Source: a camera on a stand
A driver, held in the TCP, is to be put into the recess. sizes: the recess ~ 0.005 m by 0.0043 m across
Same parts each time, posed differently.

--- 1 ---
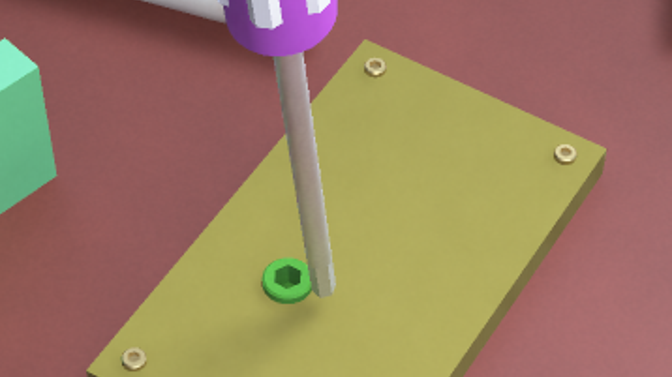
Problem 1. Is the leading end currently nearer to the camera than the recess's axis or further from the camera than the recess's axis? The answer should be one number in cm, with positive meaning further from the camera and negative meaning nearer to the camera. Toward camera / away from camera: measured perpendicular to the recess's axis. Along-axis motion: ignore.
-0.38
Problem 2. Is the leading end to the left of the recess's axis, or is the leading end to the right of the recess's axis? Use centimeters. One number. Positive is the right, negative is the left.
0.59
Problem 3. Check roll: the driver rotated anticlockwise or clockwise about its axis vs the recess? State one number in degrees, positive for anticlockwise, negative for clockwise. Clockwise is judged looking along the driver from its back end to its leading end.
-15
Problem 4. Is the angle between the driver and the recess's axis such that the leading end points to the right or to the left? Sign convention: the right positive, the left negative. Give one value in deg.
4
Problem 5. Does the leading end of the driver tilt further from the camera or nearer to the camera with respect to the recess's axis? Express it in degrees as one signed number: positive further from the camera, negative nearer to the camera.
7
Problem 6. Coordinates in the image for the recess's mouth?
x=287, y=276
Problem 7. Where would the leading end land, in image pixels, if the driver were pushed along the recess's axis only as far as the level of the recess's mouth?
x=323, y=295
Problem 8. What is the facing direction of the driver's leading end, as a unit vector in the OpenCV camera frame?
[0.06, 0.52, 0.85]

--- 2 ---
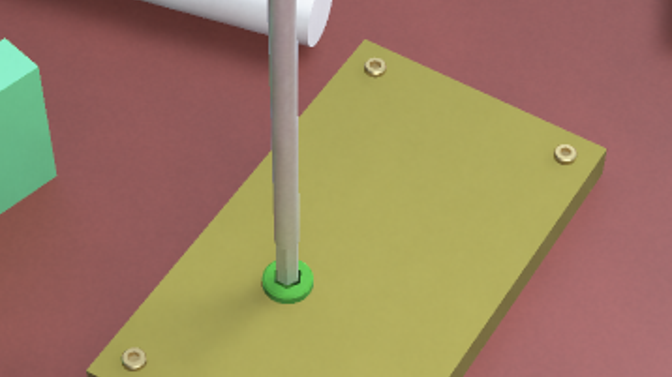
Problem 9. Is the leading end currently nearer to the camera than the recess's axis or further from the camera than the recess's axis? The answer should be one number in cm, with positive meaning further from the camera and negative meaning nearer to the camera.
0.00
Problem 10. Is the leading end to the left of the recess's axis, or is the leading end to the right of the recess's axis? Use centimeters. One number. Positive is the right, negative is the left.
0.00
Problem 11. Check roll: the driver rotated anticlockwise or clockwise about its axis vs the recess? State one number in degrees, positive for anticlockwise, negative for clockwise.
0
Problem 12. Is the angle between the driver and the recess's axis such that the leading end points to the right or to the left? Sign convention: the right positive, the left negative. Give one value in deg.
0
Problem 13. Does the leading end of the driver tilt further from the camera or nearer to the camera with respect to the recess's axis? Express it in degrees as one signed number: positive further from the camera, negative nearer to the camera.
0
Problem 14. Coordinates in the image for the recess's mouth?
x=287, y=276
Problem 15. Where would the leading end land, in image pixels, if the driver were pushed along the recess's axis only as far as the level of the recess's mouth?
x=287, y=276
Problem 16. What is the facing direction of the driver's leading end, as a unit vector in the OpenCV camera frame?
[-0.02, 0.63, 0.78]

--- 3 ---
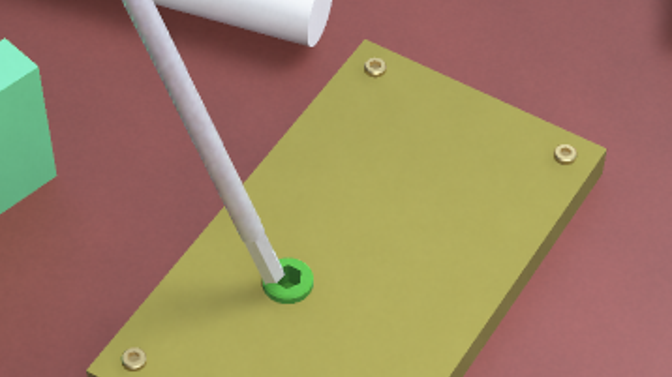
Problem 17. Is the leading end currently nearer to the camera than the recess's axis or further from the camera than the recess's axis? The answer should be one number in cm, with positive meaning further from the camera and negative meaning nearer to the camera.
-0.09
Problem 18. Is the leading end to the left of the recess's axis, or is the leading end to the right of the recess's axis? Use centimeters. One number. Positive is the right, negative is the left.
-0.22
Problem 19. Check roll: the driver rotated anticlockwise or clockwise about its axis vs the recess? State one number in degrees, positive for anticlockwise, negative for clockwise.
17
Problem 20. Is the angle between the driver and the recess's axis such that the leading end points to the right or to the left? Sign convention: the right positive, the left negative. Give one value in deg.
19
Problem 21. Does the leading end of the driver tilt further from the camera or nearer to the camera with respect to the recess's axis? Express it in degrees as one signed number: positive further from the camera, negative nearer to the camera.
-11
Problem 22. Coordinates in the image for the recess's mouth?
x=287, y=276
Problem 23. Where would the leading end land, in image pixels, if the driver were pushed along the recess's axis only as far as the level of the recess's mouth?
x=274, y=281
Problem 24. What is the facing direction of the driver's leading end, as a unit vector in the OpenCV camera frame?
[0.31, 0.72, 0.62]

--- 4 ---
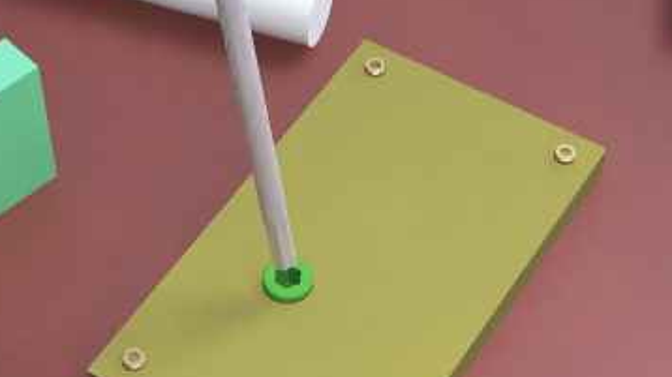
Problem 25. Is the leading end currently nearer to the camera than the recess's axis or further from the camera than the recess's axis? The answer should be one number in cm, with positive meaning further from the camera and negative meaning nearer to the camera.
-0.20
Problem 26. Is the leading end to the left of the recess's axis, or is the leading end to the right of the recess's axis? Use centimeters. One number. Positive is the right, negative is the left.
-0.04
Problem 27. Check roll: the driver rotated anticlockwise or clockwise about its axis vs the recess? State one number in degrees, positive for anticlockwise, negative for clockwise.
4
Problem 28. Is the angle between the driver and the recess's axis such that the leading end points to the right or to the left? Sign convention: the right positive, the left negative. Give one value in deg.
8
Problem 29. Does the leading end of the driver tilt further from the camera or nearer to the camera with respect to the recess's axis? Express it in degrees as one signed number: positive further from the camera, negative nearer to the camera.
-10
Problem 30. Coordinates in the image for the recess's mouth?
x=287, y=276
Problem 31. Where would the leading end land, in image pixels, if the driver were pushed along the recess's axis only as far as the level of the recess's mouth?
x=285, y=286
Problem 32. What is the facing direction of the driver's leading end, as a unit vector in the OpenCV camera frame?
[0.12, 0.75, 0.65]

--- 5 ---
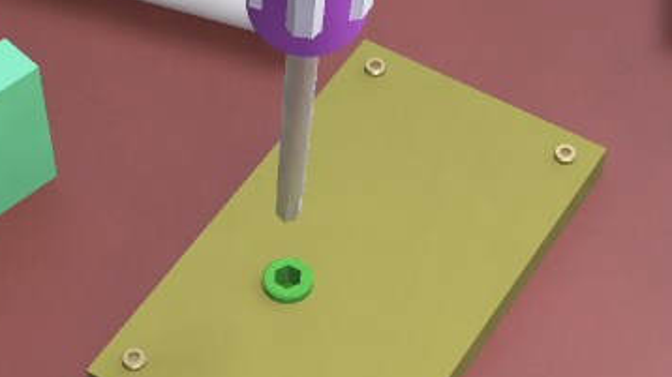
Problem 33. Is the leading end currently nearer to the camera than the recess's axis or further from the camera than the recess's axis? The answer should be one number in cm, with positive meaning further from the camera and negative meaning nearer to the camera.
-0.33
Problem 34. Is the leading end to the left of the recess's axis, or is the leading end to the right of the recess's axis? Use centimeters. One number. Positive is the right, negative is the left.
0.03
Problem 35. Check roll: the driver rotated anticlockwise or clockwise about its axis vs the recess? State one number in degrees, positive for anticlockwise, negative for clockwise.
-11
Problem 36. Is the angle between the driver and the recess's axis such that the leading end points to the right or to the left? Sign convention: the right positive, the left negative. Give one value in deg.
-2
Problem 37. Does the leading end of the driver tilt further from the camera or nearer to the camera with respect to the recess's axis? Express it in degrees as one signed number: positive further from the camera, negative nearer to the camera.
19
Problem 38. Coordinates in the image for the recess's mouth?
x=287, y=276
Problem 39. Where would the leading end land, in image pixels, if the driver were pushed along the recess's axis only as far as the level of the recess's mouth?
x=289, y=293
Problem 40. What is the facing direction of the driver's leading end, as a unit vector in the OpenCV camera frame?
[-0.07, 0.34, 0.94]

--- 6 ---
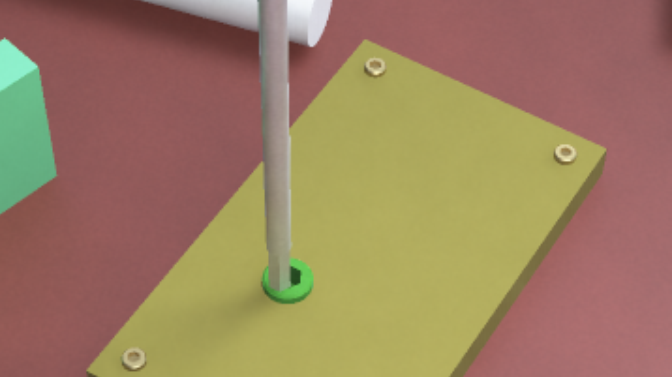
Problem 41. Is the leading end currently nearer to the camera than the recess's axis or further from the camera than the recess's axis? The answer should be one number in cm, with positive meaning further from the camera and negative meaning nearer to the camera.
-0.13
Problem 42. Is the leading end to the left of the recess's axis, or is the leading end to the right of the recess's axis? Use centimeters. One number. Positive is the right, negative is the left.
-0.13
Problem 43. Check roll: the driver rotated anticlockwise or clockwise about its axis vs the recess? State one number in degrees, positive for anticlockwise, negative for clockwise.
4
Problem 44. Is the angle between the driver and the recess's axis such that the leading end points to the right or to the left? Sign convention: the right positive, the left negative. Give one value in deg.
0
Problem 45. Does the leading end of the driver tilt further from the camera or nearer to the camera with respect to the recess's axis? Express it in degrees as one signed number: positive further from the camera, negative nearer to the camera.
0
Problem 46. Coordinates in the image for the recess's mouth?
x=287, y=276
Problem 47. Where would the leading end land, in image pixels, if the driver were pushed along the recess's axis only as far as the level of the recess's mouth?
x=279, y=283
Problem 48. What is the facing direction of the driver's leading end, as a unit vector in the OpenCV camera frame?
[-0.02, 0.63, 0.78]

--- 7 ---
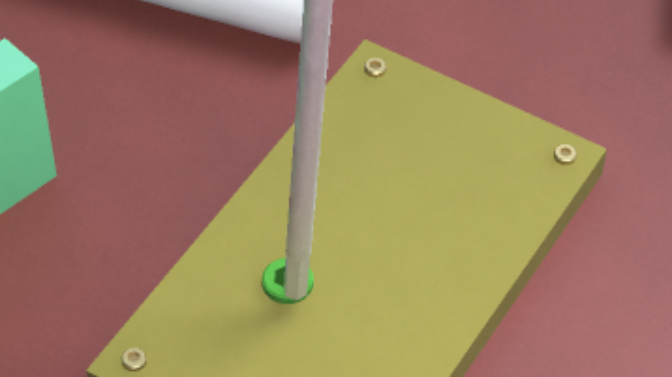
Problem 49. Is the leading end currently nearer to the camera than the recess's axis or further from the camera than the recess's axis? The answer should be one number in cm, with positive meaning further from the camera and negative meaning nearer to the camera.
-0.42
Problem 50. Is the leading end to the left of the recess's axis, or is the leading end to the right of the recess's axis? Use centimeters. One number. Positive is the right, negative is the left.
0.12
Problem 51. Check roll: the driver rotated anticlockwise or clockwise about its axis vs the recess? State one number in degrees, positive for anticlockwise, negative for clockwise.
11
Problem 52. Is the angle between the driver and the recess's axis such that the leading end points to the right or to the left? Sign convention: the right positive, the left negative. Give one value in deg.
-3
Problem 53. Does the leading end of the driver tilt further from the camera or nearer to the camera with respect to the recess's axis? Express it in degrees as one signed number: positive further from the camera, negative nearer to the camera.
-4
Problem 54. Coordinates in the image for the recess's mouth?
x=287, y=276
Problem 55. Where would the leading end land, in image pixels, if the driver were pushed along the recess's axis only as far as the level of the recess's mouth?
x=295, y=297
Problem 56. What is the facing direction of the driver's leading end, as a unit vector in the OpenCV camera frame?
[-0.08, 0.68, 0.73]

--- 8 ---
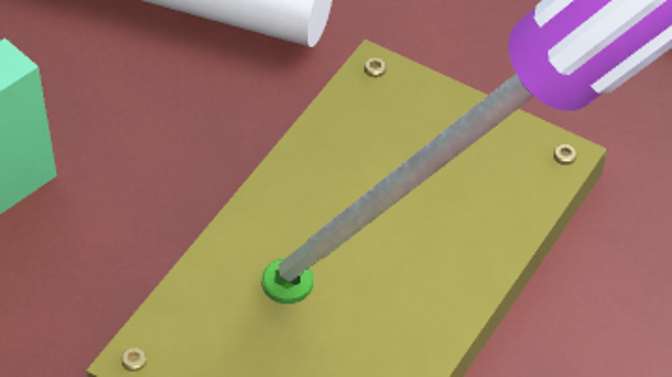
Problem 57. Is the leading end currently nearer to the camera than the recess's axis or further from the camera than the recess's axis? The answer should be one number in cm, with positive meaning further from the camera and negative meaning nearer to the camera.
0.00
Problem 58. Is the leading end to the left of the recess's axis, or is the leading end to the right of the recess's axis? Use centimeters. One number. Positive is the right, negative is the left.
0.00
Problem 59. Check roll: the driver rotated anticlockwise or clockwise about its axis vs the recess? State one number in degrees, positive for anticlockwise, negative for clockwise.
16
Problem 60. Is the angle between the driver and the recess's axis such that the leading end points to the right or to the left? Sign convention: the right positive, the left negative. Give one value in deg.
-29
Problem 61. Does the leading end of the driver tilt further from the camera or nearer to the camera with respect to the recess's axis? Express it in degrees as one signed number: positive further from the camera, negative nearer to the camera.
12
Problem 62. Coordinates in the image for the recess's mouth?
x=287, y=276
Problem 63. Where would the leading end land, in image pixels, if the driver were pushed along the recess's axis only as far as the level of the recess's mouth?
x=287, y=276
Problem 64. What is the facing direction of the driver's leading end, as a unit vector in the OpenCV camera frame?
[-0.51, 0.40, 0.76]
